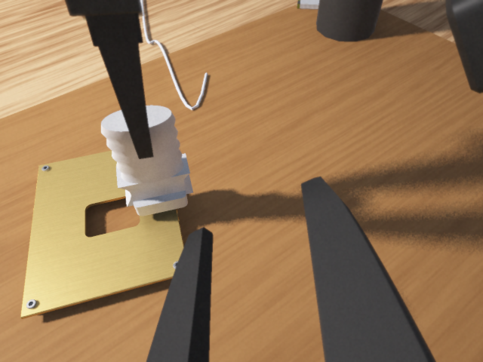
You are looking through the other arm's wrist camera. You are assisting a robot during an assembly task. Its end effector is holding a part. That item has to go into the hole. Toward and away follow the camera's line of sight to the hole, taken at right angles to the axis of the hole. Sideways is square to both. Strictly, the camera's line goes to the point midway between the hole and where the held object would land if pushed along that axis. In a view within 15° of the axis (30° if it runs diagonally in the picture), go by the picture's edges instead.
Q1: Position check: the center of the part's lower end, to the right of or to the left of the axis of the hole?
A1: Right
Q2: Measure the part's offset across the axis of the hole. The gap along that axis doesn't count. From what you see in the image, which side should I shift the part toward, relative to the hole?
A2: The left
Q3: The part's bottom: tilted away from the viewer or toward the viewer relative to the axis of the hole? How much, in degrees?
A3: 4.3° away
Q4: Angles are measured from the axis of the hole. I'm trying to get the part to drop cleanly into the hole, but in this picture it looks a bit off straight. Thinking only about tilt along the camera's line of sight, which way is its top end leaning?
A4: Toward the camera
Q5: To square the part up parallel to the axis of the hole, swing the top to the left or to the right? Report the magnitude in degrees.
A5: 0.7° left
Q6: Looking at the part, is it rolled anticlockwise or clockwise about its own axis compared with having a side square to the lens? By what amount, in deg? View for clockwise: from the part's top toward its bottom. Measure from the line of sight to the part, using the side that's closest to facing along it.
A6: 6.3° clockwise
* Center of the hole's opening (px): [112, 214]
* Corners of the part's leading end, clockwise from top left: [136, 187], [181, 178], [187, 206], [139, 216]
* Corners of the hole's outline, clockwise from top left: [85, 205], [136, 193], [140, 225], [84, 238]
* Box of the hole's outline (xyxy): [84, 193, 140, 238]
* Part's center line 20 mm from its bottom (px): [155, 178]
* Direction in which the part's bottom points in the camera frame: [-0.02, 0.58, 0.82]
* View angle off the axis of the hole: 39.1°
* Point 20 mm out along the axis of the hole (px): [101, 196]
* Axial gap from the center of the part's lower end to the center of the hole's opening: 5.7 mm
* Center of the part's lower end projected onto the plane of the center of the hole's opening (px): [163, 202]
